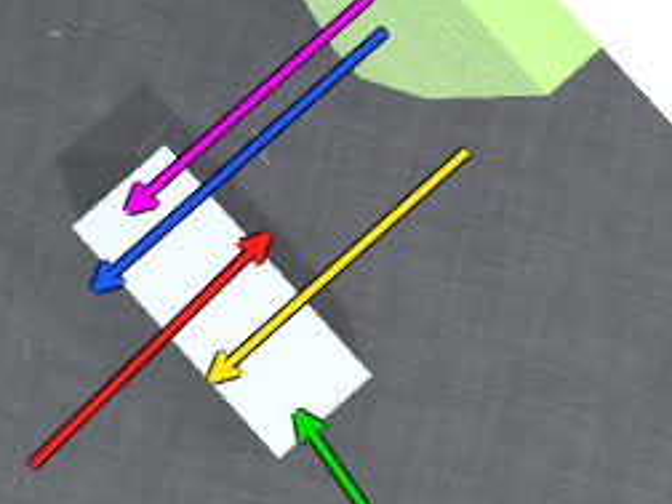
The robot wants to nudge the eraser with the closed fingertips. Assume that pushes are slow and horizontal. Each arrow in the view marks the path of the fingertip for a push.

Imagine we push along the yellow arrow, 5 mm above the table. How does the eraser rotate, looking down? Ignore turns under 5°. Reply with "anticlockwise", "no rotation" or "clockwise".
clockwise
